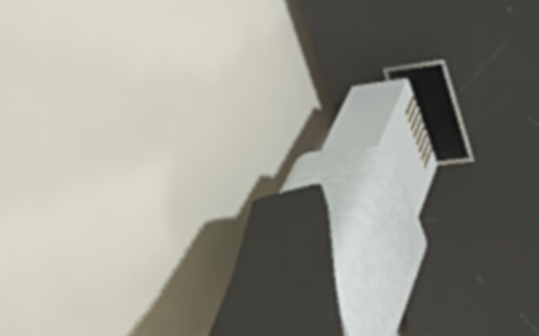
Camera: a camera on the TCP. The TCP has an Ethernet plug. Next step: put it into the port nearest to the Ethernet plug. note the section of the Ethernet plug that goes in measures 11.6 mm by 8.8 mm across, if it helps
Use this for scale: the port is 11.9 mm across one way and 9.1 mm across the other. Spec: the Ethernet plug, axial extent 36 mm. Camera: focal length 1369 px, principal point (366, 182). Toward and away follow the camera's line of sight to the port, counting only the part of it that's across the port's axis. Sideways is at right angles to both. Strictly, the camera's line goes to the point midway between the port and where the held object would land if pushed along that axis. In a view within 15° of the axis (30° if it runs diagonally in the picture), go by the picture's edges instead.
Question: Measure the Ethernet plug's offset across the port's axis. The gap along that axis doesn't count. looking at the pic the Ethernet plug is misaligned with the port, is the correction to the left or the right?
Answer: to the right

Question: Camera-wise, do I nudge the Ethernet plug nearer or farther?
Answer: nearer

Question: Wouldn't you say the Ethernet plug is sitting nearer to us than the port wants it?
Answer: No

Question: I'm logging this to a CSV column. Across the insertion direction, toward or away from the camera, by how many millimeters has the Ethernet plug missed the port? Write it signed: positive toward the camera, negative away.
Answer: -2

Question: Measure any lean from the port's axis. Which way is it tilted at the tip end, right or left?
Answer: left
